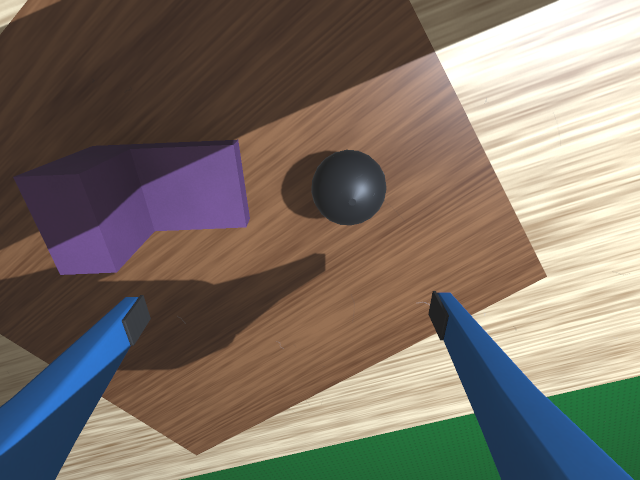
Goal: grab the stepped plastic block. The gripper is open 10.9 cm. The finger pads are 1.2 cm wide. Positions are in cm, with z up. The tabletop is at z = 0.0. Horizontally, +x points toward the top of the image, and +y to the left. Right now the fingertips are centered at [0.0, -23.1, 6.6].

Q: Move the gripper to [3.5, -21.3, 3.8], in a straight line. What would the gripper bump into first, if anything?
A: The stepped plastic block

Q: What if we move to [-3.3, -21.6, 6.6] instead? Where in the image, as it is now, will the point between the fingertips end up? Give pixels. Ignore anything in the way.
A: [258, 365]

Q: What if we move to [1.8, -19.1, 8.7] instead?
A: [153, 303]

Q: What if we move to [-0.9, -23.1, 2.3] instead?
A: [295, 264]
